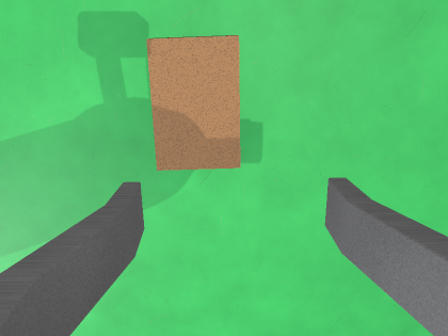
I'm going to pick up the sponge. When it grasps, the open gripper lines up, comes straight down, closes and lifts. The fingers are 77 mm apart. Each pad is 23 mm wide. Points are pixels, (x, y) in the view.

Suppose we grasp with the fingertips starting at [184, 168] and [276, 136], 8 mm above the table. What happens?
A finger hits the sponge on the way in.
